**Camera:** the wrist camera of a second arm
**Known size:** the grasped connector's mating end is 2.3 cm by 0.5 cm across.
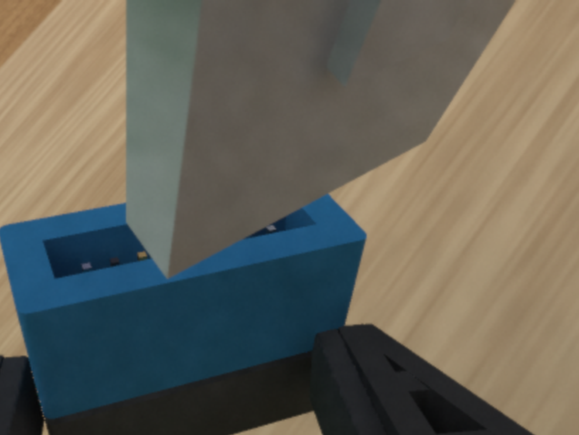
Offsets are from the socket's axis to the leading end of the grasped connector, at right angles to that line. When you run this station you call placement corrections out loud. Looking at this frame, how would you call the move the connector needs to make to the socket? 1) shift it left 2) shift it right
1
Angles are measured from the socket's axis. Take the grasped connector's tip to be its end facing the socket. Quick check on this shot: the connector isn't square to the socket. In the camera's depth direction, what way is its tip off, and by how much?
Away from the camera, 21°
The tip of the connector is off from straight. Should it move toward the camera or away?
toward
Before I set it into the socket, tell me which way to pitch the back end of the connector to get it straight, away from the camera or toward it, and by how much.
Away from the camera by 21°
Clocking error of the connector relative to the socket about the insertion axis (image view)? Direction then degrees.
CCW 15 deg
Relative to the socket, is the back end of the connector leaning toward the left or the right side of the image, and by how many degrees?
Toward the right side, 7 degrees
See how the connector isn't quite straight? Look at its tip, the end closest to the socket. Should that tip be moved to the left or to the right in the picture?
Right
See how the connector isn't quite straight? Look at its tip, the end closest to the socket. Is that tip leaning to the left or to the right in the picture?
Left
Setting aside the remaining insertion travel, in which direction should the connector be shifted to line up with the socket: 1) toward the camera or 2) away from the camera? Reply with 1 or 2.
2
